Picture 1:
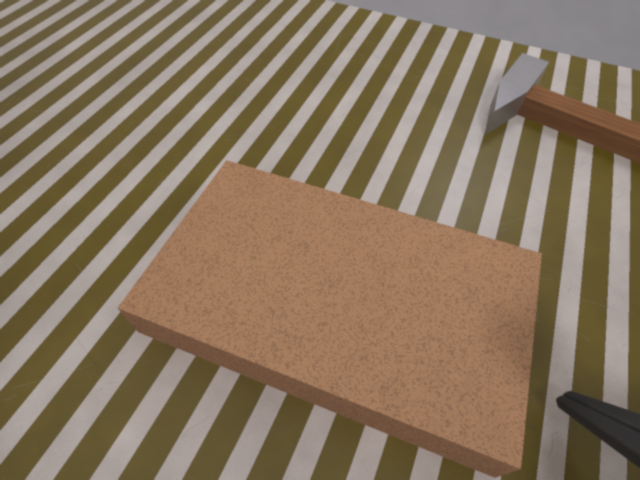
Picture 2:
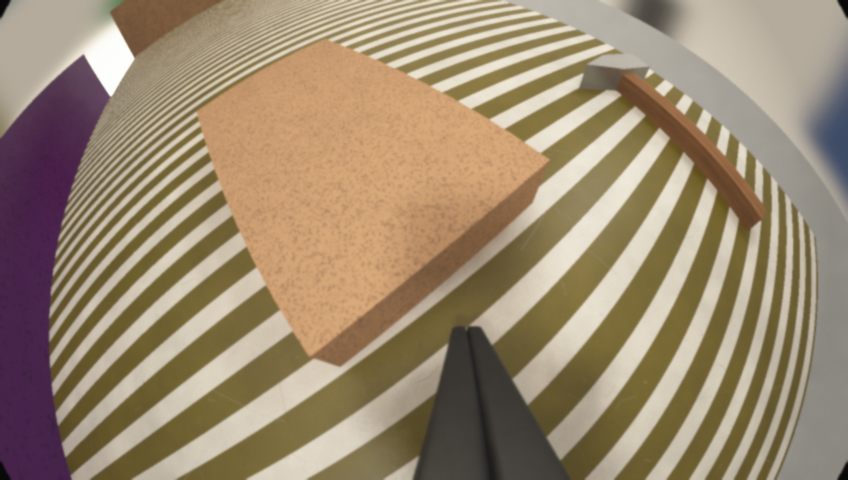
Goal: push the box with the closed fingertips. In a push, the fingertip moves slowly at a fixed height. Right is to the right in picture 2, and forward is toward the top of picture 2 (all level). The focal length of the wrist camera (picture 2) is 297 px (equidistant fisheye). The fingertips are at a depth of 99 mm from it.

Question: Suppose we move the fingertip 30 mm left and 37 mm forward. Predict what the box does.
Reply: It slides along with almost no turn.
